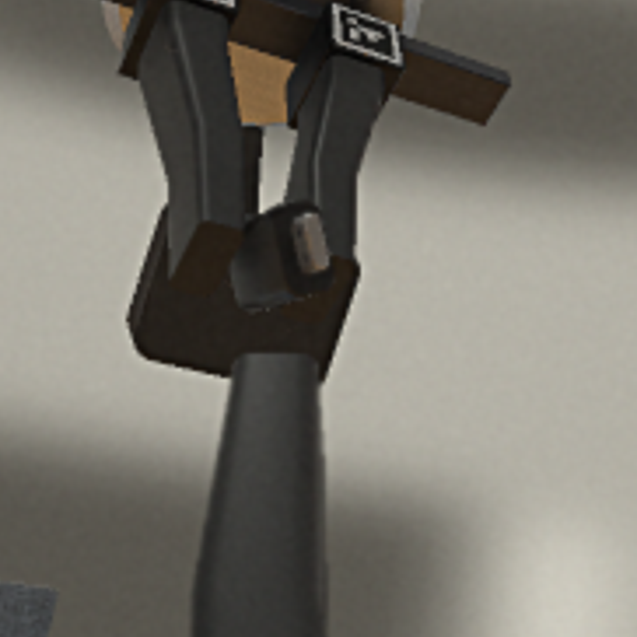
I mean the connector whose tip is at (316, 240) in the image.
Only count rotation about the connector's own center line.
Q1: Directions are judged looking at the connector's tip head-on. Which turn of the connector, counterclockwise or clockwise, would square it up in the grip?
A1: Clockwise
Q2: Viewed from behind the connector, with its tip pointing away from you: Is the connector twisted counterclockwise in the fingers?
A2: No
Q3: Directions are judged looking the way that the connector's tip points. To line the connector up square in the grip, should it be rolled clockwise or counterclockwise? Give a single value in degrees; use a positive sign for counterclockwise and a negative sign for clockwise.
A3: 27
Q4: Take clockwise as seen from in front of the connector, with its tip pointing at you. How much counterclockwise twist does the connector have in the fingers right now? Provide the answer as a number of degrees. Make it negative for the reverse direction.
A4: 27
